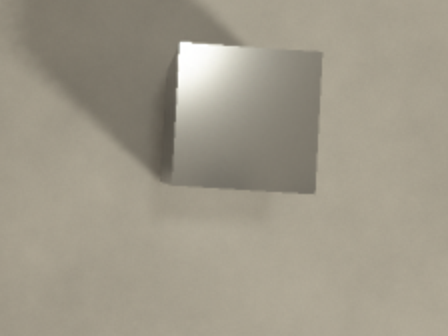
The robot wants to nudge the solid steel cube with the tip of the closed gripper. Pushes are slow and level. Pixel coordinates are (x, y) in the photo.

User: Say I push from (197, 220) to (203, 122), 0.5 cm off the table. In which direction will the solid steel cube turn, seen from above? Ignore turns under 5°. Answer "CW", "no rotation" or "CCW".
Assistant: CW
